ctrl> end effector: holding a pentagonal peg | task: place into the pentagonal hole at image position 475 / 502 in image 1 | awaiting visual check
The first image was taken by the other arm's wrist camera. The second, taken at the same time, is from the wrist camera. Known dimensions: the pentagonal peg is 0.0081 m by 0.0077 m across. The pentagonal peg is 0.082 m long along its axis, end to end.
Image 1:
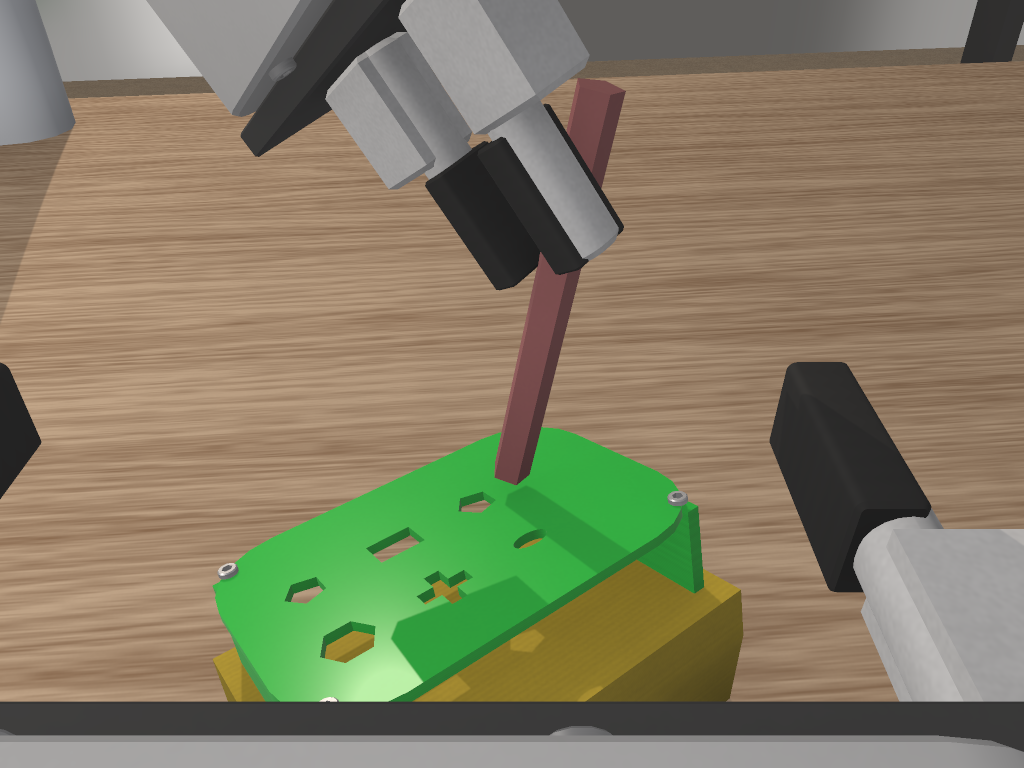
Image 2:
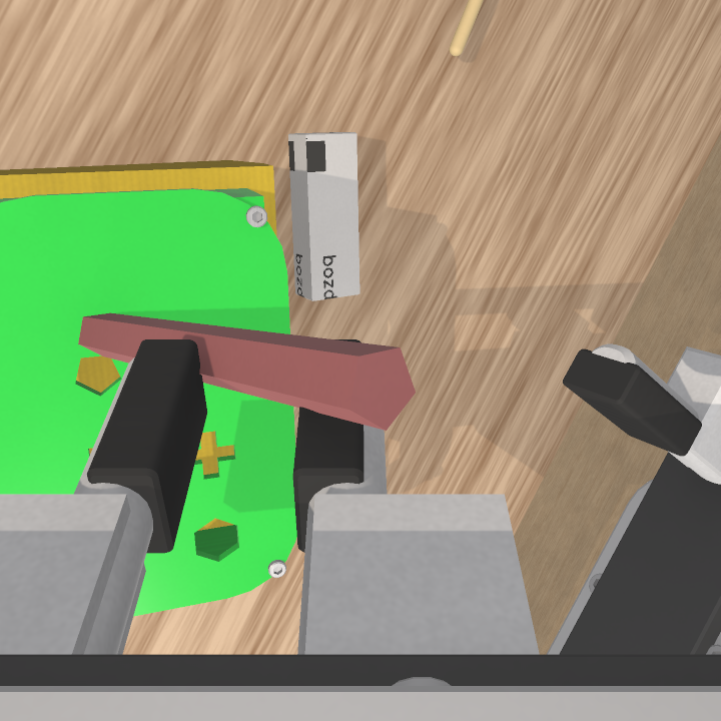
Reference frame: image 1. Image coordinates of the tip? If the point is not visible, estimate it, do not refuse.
[510, 472]
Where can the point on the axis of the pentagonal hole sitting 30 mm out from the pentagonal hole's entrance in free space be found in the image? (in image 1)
[449, 375]
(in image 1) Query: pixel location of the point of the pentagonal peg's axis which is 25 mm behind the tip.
[532, 378]
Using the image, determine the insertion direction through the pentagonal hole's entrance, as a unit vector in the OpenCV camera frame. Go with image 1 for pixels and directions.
[0.16, 0.90, 0.40]
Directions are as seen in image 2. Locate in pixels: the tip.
[99, 333]
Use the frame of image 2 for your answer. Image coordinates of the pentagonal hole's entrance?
[97, 374]
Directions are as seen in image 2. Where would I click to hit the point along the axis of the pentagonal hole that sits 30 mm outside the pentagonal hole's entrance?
[92, 433]
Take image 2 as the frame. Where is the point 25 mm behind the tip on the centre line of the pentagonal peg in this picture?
[151, 343]
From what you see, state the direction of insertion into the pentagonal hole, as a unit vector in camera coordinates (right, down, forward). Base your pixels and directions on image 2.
[-0.29, -0.28, 0.91]
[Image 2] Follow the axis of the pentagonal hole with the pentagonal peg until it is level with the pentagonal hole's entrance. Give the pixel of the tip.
[100, 328]
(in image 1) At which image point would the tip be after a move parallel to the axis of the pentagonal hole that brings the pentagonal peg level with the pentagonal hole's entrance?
[513, 487]
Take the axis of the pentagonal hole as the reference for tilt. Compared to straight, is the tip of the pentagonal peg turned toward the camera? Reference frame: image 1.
No
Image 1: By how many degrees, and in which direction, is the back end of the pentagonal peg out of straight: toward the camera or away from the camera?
14°, toward the camera
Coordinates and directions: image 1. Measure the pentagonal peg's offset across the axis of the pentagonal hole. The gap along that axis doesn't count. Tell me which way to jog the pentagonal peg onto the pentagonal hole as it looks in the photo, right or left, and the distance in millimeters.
Left, 9 millimeters
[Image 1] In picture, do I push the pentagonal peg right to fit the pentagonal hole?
No
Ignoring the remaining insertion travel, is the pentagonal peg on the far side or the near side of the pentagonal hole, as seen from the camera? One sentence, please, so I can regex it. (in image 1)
It is on the far side.
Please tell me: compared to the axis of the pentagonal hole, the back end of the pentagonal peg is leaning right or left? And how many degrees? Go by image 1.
17 deg right
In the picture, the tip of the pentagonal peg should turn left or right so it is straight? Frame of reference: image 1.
right
